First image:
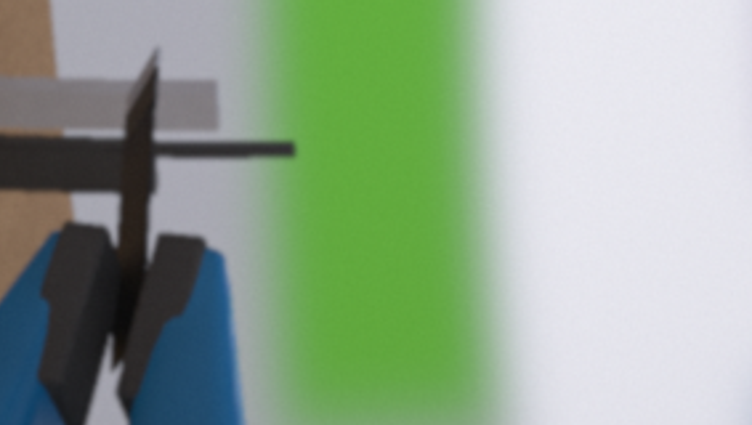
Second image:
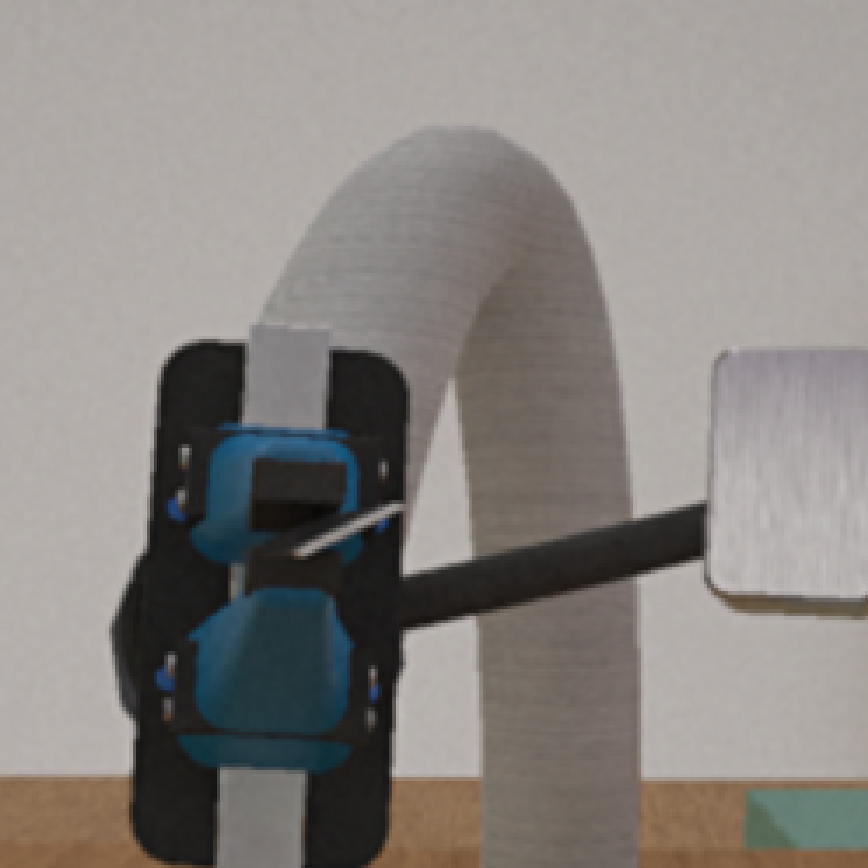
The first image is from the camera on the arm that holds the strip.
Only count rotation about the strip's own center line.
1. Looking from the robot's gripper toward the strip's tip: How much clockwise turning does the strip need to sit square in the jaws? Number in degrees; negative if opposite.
-30

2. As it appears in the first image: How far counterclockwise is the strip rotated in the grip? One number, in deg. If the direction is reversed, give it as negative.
-30

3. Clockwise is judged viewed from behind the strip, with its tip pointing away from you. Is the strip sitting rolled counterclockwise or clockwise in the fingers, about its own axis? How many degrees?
clockwise, 30°

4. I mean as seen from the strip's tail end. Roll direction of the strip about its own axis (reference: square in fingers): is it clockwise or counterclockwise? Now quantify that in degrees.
clockwise, 30°
